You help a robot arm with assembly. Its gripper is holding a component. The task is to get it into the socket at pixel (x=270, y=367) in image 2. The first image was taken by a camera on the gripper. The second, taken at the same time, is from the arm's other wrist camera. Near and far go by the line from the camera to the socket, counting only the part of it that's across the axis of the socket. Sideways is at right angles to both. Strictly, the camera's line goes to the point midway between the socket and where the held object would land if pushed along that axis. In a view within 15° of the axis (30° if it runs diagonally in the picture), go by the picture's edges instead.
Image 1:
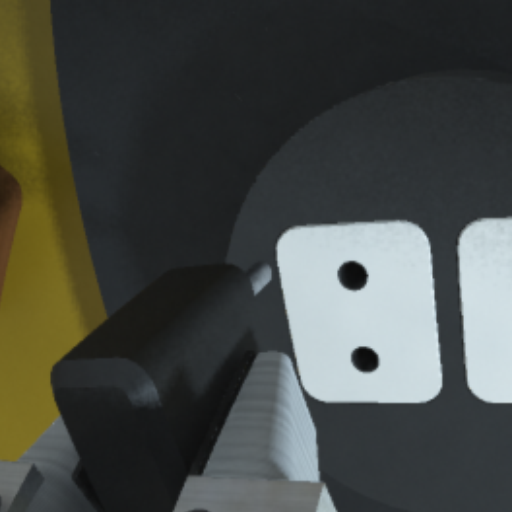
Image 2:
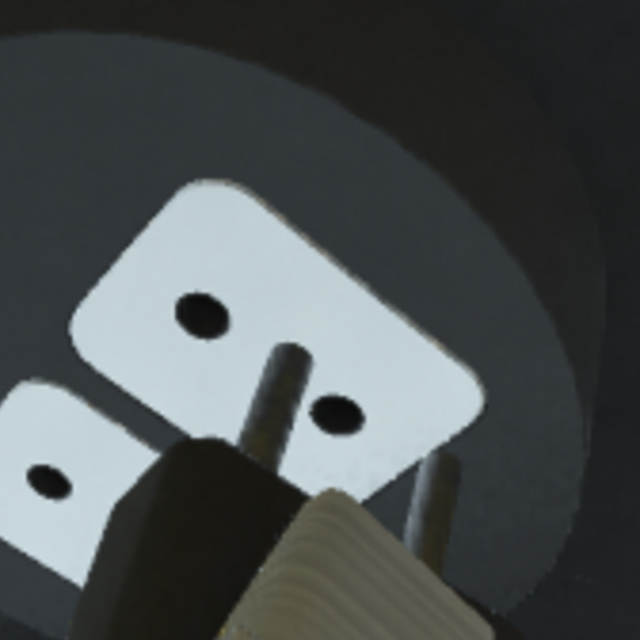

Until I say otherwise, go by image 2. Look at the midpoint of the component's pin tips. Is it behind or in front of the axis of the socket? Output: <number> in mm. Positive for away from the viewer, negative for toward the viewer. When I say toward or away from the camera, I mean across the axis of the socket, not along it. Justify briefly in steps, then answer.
Image 2: tip at (369,411), socket at (270,367)
Image 1: tip at (272,317), socket at (358,319)
Let g be the gap along the axis, d the offset away from image 2's camera, and s the offset to the right in image 2
s ≈ 11.1 mm
In image 2 it looks 0.5 mm out along the axis: 0.72 g + 0.69 d - 0.04 s = 0.5
In image 1 it looks 8.7 mm out along the axis: 0.5 g - 0.76 d - 0.42 s = 8.7
Solving: g = 11.1 mm, d = -10.3 mm
Final answer: -10.3

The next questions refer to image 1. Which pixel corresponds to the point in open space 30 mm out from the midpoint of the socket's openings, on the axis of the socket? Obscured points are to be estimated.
(312,397)

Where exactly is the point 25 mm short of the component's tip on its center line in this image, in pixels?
(216,385)

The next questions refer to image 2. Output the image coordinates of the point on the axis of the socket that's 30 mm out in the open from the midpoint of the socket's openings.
(193,598)

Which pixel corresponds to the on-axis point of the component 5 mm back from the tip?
(358,449)

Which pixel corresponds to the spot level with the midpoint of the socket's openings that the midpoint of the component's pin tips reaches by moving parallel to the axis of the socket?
(392,333)

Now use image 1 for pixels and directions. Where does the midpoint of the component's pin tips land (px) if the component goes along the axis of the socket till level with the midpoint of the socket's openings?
(292,294)

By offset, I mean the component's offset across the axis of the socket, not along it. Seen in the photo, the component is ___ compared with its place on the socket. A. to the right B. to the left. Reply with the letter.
B

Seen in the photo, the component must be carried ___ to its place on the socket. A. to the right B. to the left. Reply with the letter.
A
